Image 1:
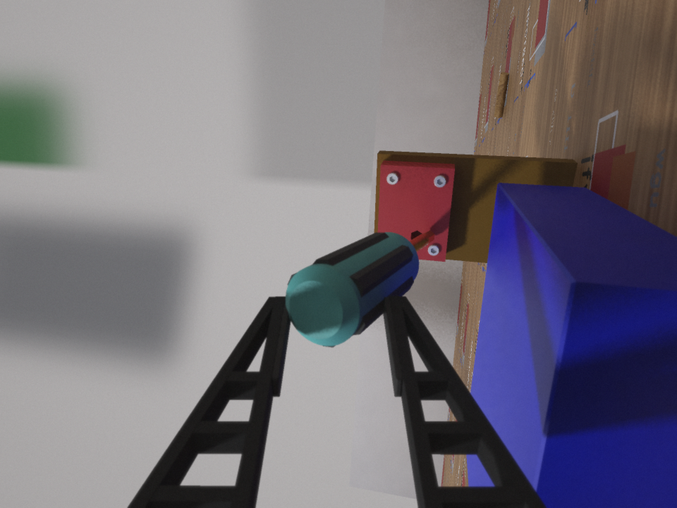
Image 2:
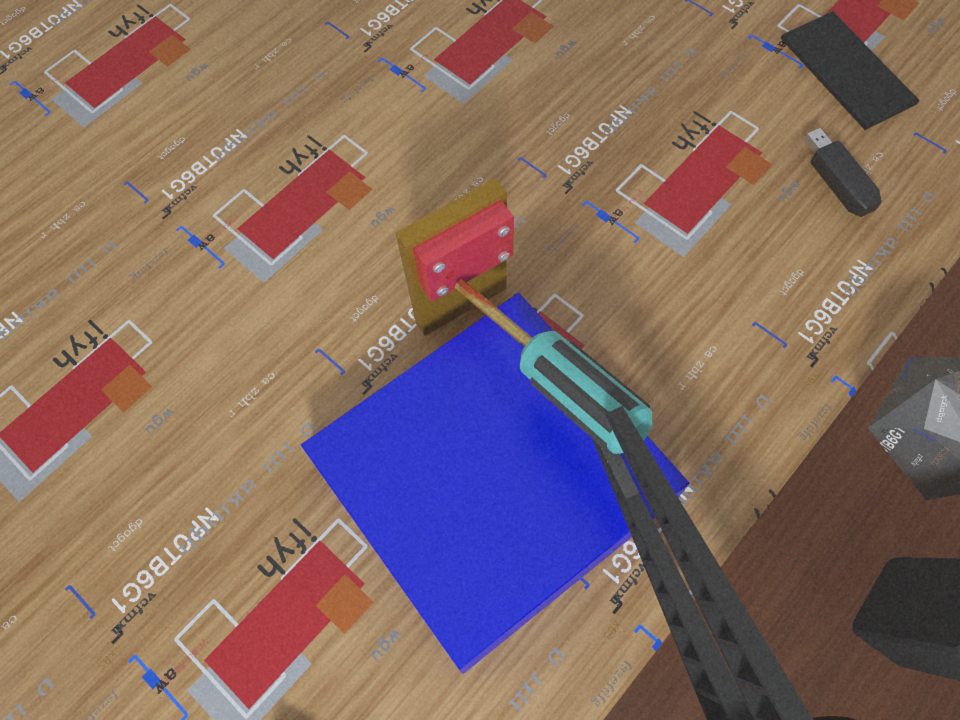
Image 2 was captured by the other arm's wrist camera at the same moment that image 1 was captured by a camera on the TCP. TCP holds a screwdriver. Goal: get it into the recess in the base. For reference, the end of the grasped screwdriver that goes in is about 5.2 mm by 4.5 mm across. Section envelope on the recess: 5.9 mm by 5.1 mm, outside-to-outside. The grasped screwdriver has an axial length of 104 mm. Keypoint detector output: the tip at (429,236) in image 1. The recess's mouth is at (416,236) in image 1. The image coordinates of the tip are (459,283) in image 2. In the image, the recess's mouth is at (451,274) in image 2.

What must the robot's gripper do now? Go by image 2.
Swing the screwdriver's tail end 11 deg to the left and 12 deg away from the viewer, pivoting on its tip. Shift the screwdriver 5.9 mm toward the viewer. Then guide it straight in.
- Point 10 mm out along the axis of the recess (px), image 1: (415,244)
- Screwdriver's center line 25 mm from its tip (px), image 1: (412,247)
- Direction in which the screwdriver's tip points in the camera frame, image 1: [0.44, -0.20, 0.87]
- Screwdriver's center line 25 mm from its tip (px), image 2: (496,315)
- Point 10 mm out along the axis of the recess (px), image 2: (464,292)
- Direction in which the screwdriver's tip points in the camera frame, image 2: [-0.62, -0.57, 0.53]
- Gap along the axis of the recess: 2.8 mm
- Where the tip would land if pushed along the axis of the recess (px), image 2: (455,278)
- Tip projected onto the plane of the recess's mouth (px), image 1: (429,233)
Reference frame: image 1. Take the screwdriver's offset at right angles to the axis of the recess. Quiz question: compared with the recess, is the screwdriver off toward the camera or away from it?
Toward it
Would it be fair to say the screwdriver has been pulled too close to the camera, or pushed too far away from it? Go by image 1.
pulled
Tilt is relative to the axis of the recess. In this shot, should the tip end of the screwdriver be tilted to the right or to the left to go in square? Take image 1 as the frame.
It should be tilted to the left.
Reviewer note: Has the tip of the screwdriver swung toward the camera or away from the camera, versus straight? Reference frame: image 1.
The tip has swung 8° away from the camera.
